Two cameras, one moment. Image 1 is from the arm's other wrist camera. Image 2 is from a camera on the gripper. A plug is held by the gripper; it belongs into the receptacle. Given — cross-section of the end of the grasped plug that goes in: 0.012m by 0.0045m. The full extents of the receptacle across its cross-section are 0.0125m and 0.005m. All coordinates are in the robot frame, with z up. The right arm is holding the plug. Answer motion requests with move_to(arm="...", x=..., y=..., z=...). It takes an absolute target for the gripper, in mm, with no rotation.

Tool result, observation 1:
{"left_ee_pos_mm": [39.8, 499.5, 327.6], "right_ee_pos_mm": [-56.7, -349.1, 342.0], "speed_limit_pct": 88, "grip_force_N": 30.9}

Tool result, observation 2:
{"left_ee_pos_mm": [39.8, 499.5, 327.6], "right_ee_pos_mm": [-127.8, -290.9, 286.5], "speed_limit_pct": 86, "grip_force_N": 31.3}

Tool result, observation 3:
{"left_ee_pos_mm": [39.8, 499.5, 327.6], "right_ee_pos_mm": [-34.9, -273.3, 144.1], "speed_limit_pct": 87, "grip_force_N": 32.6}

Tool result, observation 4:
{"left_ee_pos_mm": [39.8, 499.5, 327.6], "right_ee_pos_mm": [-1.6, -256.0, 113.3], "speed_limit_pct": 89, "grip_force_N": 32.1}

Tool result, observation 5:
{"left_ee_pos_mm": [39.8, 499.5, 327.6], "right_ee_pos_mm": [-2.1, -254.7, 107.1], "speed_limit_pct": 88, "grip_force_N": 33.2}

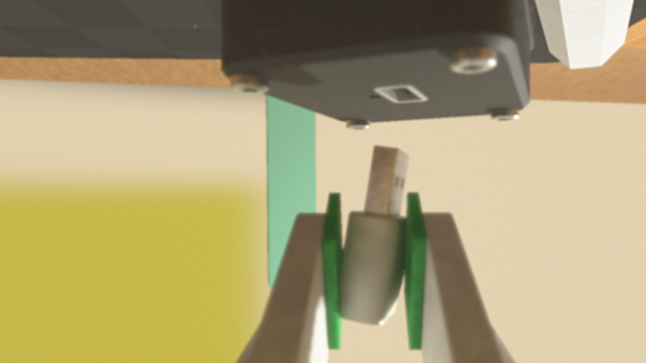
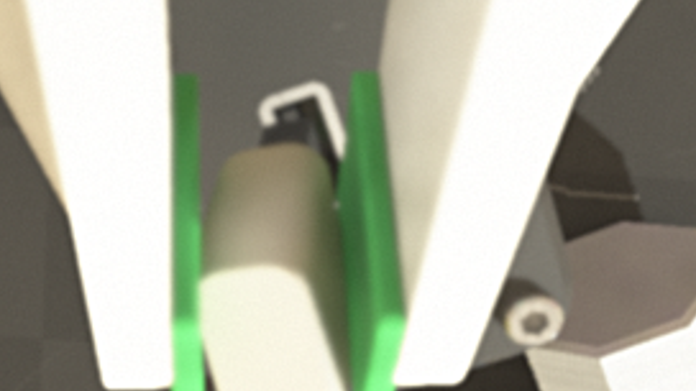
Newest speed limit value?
88%

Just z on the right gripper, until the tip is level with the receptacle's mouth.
move_to(arm="right", x=-2.1, y=-254.7, z=96.3)
